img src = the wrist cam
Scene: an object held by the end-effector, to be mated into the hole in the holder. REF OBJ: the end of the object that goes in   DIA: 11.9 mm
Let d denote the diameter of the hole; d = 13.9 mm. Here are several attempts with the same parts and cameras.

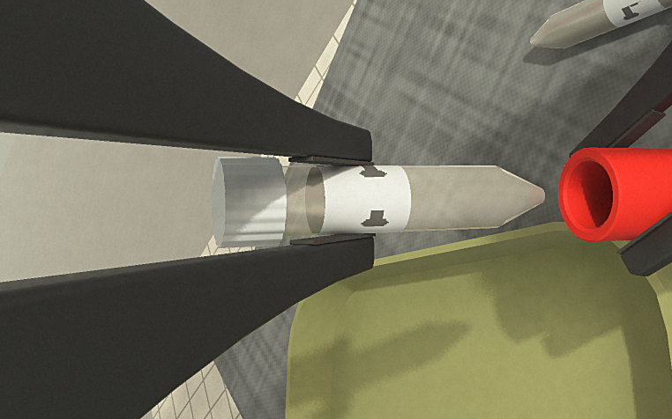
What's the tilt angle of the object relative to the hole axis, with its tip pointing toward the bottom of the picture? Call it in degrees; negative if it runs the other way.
0
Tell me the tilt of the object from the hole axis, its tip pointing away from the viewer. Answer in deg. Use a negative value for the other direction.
0
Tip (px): [540, 195]
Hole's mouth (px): [586, 194]
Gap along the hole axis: 11.1 mm

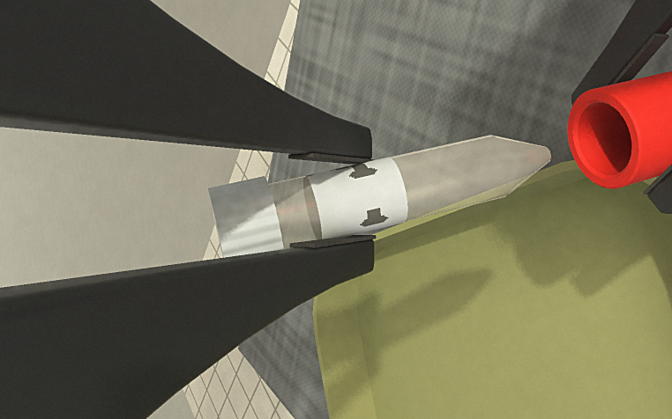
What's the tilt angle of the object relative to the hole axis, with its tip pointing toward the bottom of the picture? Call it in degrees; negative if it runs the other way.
2
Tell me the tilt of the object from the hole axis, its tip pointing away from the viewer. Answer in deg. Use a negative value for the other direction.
-7
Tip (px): [546, 154]
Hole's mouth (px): [600, 139]
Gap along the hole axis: 8.4 mm

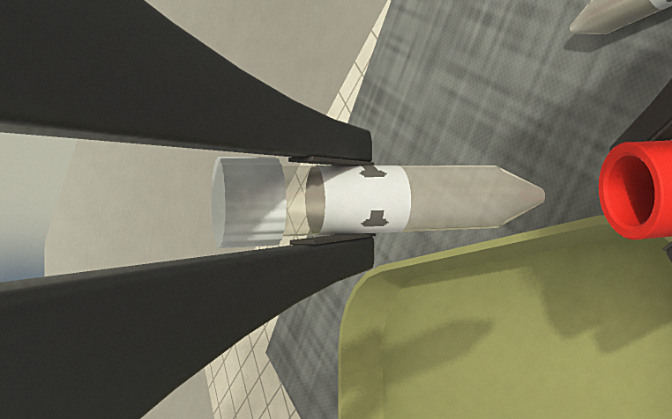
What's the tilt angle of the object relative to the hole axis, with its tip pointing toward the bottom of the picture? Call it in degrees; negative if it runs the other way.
2
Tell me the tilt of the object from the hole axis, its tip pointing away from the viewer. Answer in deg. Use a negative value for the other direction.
5
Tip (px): [540, 195]
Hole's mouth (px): [627, 191]
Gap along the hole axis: 15.9 mm

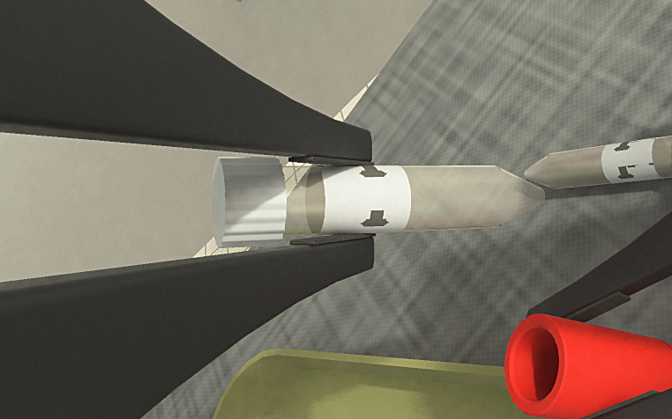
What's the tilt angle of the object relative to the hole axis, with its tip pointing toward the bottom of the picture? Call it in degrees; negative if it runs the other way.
-15
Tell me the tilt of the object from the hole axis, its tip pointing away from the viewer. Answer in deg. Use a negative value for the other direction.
0
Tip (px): [540, 195]
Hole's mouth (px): [532, 363]
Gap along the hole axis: 5.3 mm

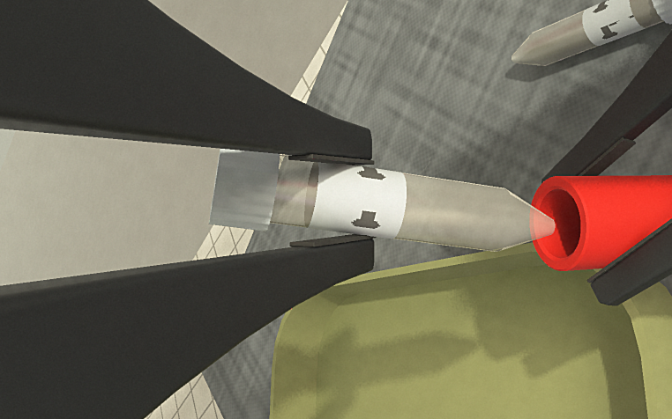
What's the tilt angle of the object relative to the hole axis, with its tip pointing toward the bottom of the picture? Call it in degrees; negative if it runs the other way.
9
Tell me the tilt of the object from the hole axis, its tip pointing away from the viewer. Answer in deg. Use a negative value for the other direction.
-7
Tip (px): [550, 226]
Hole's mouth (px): [556, 223]
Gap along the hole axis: 6.2 mm

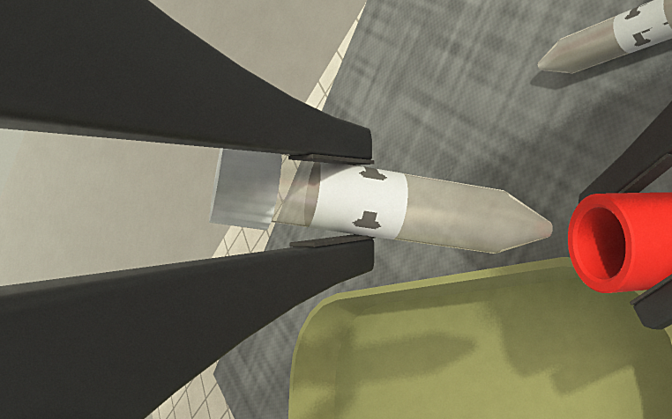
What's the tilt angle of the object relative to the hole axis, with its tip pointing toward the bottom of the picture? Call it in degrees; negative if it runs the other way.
10
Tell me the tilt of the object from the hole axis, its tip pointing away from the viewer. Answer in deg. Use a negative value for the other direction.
-5
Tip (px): [548, 229]
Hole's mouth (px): [597, 243]
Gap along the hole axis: 9.9 mm

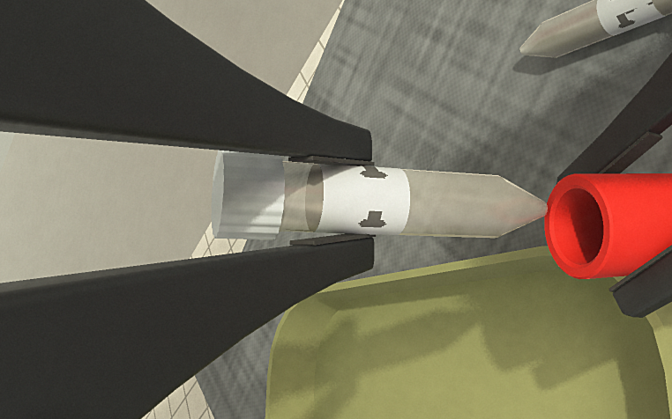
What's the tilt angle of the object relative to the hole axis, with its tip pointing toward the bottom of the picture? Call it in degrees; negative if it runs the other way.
4
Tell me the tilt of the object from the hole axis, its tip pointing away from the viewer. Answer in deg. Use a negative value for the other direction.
-1
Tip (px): [542, 208]
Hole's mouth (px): [574, 226]
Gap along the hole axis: 0.3 mm

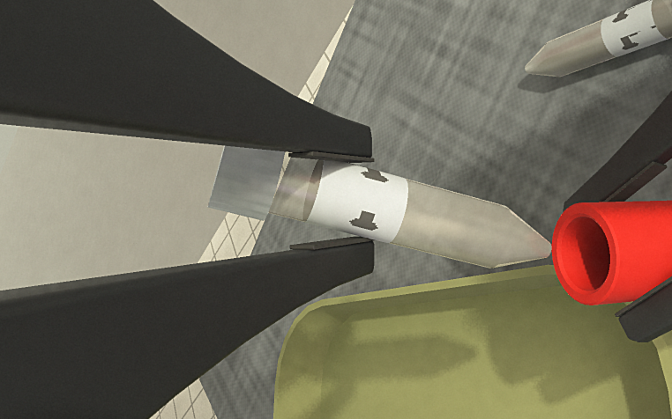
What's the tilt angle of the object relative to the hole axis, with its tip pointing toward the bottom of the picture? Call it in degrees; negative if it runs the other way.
16
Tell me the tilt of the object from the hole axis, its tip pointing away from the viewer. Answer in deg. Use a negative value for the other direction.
-5
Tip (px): [547, 250]
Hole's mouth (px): [581, 253]
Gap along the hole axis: 5.7 mm
